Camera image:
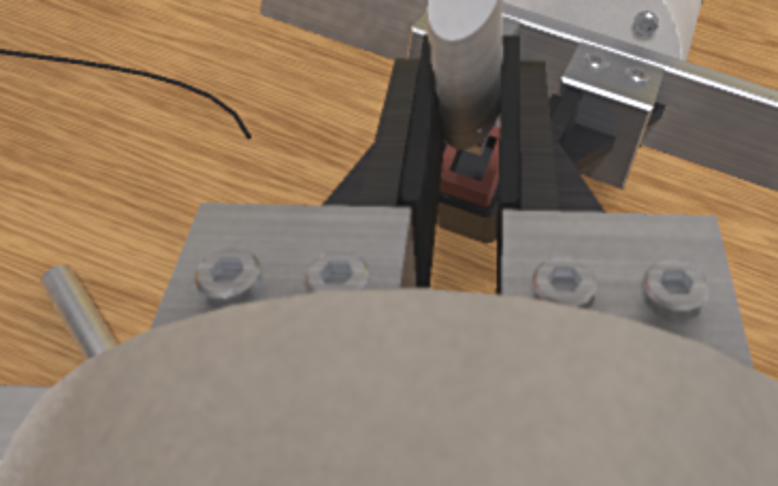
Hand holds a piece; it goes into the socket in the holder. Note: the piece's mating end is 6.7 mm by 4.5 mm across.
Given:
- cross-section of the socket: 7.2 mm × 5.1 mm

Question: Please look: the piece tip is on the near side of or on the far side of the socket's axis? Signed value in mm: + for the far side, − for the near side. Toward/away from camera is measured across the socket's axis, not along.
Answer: -5
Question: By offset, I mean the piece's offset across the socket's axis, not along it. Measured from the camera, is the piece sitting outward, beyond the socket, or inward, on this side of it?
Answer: Inward
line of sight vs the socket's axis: 20°
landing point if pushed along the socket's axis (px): (476, 189)
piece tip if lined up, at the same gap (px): (469, 84)
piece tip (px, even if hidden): (473, 126)
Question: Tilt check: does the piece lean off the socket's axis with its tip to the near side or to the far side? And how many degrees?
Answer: 0°
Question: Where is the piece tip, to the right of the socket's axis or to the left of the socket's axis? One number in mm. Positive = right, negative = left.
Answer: 0
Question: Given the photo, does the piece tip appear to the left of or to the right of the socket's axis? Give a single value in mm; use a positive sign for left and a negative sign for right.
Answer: 0
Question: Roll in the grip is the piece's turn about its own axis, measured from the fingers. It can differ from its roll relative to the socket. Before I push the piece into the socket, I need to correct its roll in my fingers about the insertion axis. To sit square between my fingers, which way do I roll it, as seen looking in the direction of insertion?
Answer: Counterclockwise
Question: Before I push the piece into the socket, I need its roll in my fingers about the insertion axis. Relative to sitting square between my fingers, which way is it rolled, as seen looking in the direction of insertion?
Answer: Clockwise
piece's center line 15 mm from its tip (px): (469, 72)
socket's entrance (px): (473, 154)
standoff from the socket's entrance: 25 mm
